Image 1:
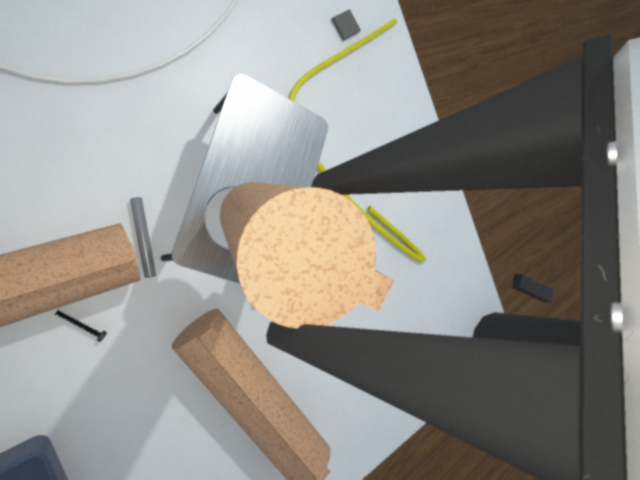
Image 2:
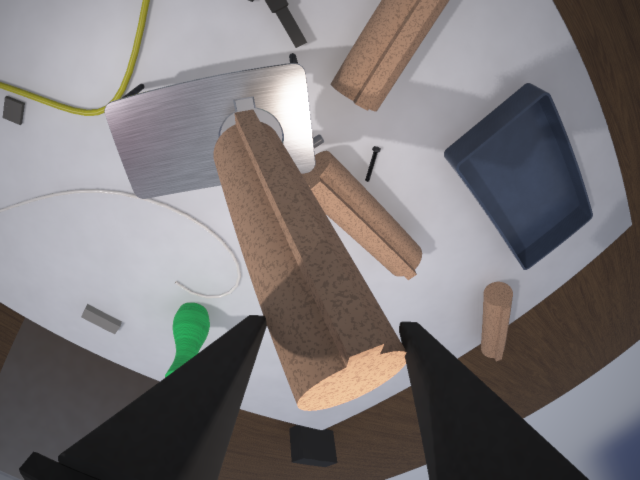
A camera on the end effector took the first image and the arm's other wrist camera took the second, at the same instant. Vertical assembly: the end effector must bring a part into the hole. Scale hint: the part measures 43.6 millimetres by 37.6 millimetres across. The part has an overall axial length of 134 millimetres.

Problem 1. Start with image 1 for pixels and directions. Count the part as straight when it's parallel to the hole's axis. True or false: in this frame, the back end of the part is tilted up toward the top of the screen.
False
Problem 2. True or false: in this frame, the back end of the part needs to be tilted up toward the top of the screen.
True
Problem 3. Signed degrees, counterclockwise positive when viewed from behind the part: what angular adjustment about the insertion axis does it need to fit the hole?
+6
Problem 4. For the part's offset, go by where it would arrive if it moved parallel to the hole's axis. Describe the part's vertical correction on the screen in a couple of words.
Move it up
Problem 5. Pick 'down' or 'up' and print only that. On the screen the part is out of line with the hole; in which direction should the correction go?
up
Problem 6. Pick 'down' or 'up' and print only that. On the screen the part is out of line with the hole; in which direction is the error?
down
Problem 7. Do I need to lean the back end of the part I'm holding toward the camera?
No.
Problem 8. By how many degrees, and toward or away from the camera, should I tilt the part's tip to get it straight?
17 degrees, toward the camera.
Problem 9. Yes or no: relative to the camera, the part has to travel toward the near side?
Yes
